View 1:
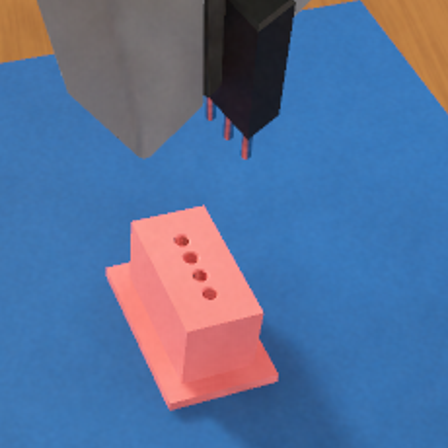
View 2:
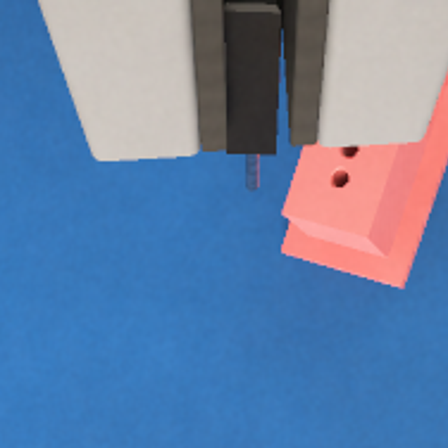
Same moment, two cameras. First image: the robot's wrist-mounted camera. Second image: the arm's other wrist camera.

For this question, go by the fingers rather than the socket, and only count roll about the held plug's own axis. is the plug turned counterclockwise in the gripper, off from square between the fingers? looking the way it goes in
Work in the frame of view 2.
no
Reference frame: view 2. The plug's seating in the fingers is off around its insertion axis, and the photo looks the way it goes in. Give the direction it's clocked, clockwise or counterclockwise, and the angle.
clockwise, 6°
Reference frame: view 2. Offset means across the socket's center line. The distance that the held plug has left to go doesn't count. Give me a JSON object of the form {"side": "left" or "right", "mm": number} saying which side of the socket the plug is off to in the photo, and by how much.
{"side": "left", "mm": 5}
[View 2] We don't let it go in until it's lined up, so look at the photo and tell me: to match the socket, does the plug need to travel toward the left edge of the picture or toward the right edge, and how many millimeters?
Toward the right edge, 5 mm
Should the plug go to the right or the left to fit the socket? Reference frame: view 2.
It should go to the right.
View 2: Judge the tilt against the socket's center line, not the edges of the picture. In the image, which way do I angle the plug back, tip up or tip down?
Tip up
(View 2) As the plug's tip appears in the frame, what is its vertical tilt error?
Tip tilted down
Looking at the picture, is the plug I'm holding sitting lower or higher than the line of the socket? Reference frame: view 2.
lower
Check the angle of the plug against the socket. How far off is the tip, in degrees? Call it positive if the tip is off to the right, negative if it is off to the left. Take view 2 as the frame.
-18°
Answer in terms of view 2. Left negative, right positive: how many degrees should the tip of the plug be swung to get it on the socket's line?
18°
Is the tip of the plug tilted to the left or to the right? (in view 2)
The tip is tilted to the left.
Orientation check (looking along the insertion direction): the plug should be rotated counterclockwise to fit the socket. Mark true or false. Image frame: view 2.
False
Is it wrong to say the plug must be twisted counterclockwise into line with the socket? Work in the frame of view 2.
Yes
